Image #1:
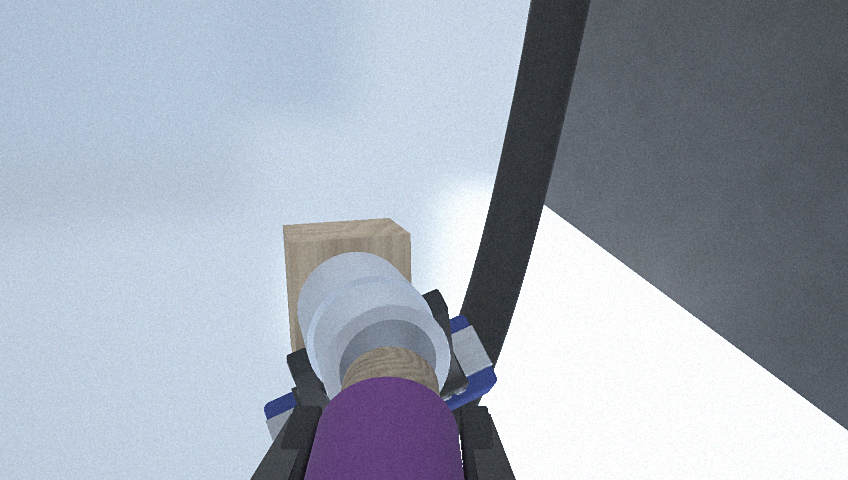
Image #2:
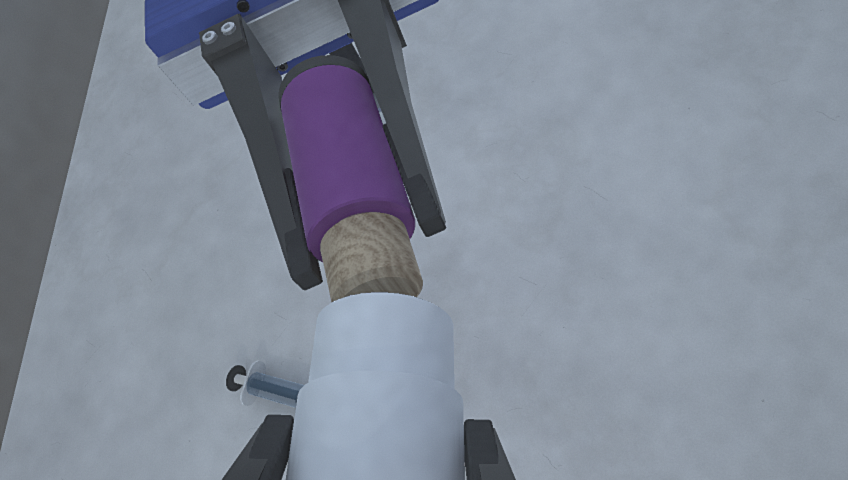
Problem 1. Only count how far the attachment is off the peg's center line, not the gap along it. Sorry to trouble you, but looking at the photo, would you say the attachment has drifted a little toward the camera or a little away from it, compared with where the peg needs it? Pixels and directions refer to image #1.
toward
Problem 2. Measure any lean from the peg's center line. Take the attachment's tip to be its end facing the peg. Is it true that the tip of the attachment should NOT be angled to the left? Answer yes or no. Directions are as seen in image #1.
no
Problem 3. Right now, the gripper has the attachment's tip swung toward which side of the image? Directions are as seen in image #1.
Right
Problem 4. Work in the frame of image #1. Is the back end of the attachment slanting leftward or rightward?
It slants leftward.
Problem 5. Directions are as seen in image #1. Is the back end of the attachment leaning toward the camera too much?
No
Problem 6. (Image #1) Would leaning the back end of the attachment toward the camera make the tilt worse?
No
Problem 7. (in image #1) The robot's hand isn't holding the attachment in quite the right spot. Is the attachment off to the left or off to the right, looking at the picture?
It's off to the left.
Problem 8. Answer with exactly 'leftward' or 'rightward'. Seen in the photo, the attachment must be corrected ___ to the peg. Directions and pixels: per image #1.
rightward
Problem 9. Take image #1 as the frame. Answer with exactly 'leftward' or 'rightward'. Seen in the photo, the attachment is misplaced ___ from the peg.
leftward
